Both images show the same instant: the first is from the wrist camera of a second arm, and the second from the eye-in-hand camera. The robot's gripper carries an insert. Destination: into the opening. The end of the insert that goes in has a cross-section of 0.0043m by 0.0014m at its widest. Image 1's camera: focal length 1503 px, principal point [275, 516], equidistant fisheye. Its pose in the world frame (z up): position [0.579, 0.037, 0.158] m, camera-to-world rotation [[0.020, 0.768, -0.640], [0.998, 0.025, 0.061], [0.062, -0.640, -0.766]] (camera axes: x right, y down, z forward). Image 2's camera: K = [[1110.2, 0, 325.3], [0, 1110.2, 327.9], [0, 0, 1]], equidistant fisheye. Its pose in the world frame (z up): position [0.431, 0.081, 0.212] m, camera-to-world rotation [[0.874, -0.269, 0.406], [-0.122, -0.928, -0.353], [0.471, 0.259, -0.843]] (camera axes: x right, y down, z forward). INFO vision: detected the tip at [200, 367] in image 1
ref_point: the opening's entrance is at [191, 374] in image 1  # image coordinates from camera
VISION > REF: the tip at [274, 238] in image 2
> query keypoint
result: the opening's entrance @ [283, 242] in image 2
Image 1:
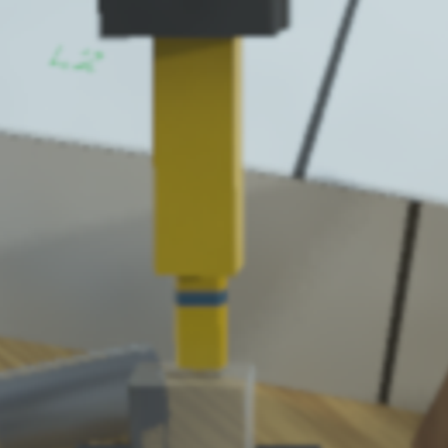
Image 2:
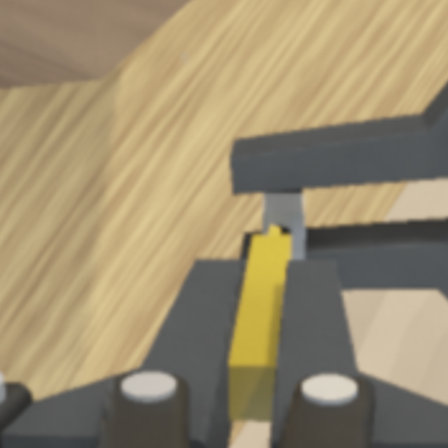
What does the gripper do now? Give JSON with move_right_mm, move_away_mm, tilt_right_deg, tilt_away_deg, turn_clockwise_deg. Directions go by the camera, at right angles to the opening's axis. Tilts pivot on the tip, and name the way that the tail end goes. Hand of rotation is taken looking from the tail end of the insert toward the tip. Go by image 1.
{"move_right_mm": -0.8, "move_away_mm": -1.1, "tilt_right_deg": 0, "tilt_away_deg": -2, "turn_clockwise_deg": 0}
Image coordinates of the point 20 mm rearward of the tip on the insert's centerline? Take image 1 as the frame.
[197, 122]
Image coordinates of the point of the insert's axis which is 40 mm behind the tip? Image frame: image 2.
[259, 355]
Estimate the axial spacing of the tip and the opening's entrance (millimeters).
0.2 mm
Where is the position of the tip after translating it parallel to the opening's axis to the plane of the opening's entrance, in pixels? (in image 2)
[275, 238]
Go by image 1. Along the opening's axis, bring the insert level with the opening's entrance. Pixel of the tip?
[200, 369]
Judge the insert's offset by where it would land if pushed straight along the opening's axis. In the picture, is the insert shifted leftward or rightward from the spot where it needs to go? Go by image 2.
It's shifted leftward.
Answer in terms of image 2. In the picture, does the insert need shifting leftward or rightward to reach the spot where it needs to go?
It needs shifting rightward.
